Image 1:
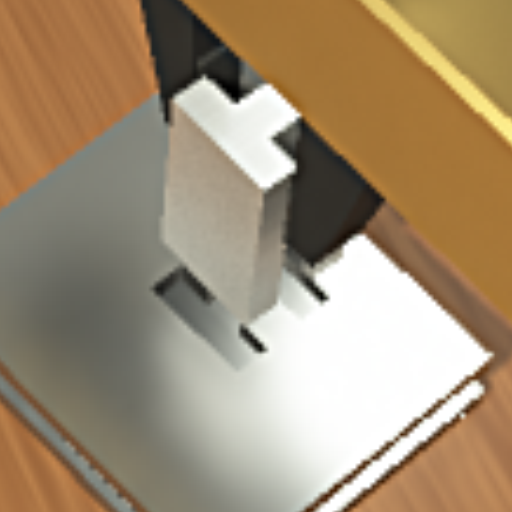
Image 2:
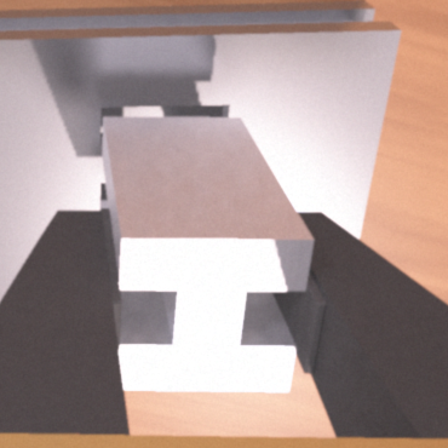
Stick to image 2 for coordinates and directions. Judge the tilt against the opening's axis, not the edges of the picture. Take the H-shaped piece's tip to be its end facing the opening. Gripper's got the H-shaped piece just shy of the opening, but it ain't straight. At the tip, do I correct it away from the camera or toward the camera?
Toward
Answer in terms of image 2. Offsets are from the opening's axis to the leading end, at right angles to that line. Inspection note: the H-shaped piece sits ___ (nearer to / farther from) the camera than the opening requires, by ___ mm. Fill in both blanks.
Nearer to, 3 mm
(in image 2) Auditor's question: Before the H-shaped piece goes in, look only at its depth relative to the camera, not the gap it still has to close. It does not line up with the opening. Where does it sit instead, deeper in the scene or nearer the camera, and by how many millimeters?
Nearer the camera, 3 mm
